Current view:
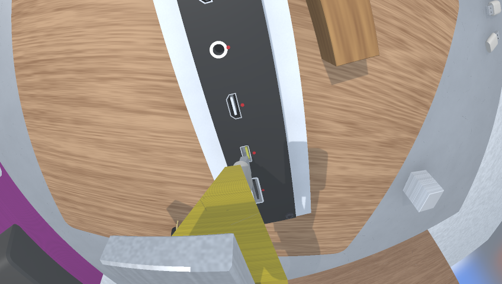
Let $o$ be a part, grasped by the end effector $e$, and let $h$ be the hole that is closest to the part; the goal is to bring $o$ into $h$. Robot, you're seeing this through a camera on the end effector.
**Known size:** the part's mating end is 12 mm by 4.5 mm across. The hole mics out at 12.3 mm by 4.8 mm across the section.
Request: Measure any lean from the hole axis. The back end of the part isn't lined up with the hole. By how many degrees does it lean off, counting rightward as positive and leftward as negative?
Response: -10°
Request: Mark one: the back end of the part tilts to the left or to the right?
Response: left
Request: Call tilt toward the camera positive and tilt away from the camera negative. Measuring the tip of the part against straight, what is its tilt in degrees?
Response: -9°
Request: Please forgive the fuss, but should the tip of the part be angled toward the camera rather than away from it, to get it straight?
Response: Yes
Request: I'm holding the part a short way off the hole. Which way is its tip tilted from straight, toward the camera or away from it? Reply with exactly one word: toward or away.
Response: away
